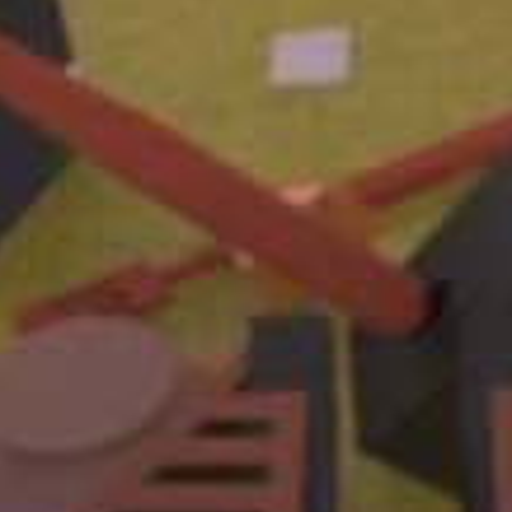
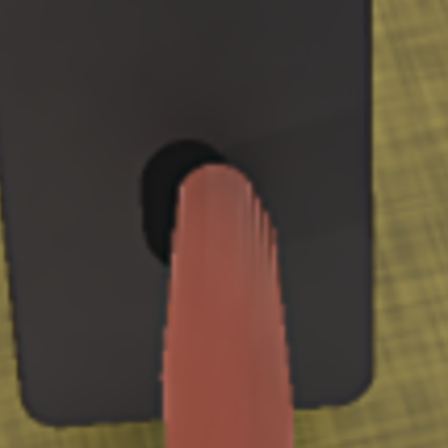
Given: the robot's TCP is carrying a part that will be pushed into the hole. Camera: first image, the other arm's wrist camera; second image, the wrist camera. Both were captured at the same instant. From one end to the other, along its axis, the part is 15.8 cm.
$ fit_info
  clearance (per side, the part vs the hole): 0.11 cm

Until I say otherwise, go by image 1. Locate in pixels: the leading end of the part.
[416, 316]

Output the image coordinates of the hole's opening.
[426, 309]

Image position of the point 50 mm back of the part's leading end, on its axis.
[198, 186]

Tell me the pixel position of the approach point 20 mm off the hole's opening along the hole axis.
[343, 264]

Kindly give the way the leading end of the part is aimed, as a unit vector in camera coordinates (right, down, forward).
[0.80, 0.47, 0.38]

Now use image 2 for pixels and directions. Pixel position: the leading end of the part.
[225, 210]

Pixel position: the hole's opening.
[187, 206]

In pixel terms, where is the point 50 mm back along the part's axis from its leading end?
[227, 363]

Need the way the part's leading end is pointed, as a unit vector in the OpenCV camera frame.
[0.06, -0.44, 0.90]

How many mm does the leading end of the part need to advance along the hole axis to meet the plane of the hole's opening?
2.9 mm

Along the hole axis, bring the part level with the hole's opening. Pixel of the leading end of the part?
[224, 203]

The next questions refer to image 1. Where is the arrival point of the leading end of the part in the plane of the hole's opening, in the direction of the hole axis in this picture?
[428, 322]

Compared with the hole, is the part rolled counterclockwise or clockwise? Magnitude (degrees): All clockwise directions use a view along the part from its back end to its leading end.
counterclockwise, 27°

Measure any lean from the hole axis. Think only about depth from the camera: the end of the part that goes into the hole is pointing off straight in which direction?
Toward the camera

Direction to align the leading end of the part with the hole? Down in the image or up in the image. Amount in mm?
up, 2.2 mm

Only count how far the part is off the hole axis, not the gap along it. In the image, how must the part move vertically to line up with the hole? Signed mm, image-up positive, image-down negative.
+2.2 mm

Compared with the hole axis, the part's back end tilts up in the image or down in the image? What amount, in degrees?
up, 3°

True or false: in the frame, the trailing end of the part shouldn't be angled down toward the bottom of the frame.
False

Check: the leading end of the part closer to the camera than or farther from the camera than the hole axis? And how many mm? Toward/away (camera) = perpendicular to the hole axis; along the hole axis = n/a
closer, 3.5 mm

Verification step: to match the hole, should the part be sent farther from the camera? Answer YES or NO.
YES

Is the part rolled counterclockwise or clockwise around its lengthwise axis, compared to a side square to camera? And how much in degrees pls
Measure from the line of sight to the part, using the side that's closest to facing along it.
Can't tell exactly from this view: probably between 11° clockwise and 23° counterclockwise. I'd look again from closer, or from another side.
